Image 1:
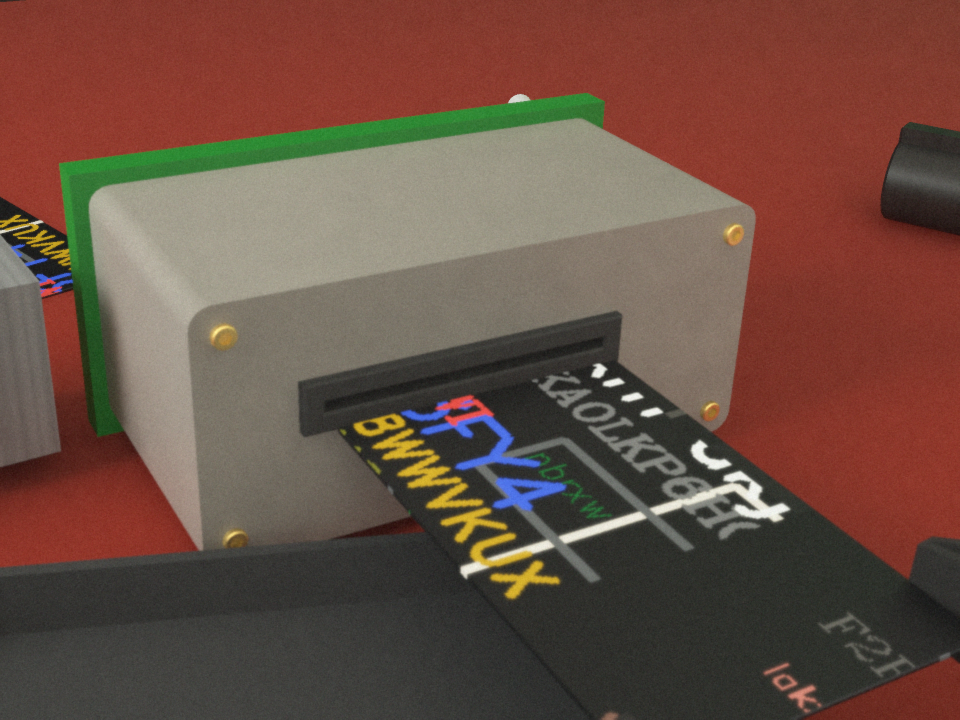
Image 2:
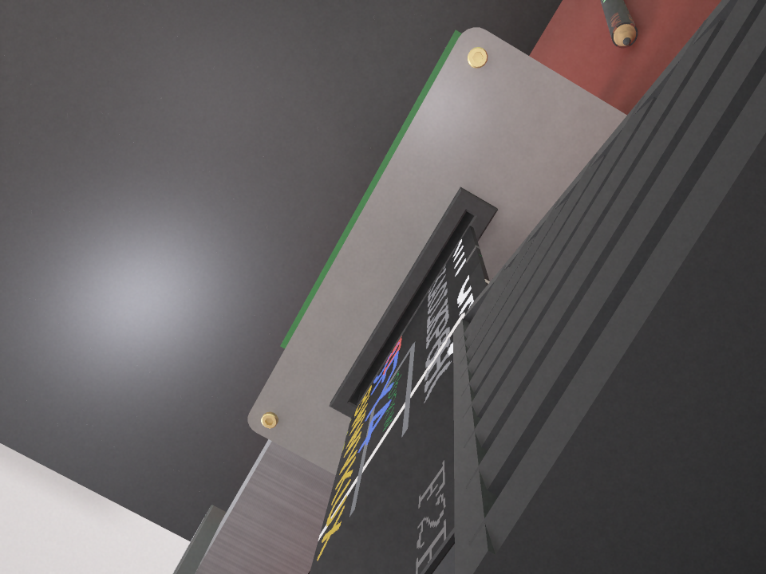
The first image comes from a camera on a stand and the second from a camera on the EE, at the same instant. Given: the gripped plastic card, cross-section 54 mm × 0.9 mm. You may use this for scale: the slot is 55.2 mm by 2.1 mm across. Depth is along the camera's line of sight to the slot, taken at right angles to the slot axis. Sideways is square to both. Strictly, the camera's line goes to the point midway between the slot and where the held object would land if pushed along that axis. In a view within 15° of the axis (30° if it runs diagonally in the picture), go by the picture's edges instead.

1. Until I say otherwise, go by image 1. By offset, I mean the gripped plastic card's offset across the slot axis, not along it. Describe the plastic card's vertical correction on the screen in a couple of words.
Move it up
